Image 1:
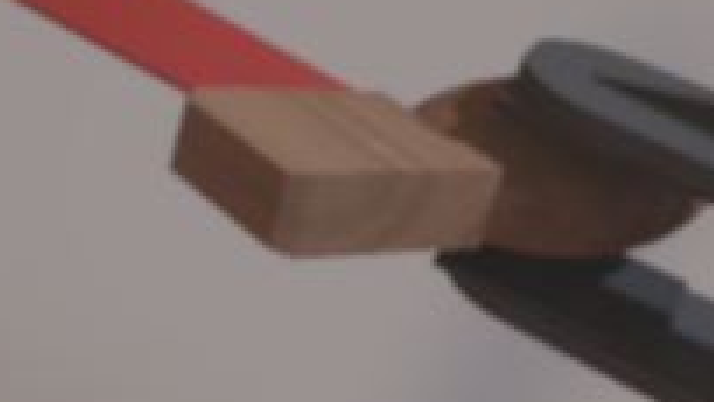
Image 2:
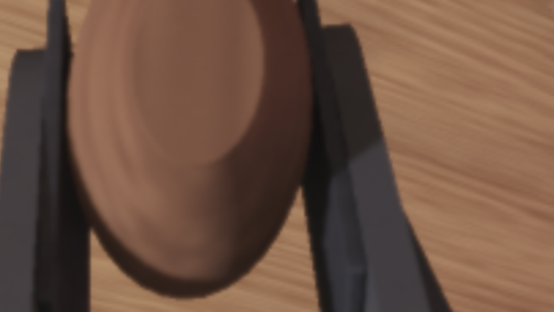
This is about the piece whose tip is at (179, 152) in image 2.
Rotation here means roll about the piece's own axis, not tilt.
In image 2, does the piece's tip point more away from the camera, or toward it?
away

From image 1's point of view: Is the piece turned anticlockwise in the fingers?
yes
